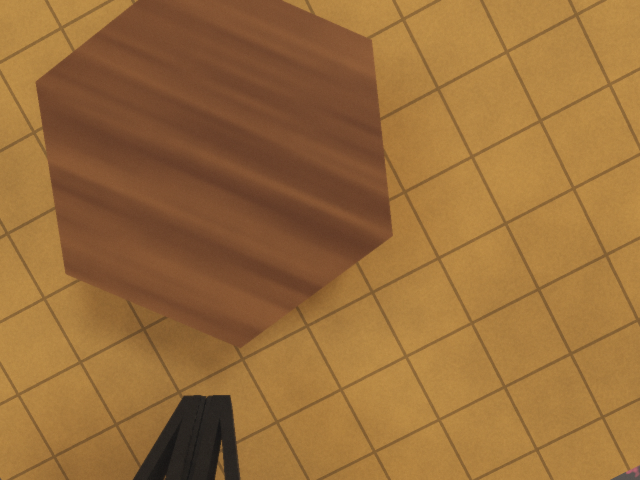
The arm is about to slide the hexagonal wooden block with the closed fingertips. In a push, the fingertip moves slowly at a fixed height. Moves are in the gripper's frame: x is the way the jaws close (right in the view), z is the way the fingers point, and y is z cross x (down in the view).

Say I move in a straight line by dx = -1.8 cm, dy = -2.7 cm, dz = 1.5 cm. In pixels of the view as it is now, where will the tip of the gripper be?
(117, 256)

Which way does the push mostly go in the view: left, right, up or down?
up

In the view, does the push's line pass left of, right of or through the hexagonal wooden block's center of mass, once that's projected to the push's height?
Left of it

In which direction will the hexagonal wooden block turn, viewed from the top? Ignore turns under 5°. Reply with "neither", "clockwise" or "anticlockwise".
clockwise
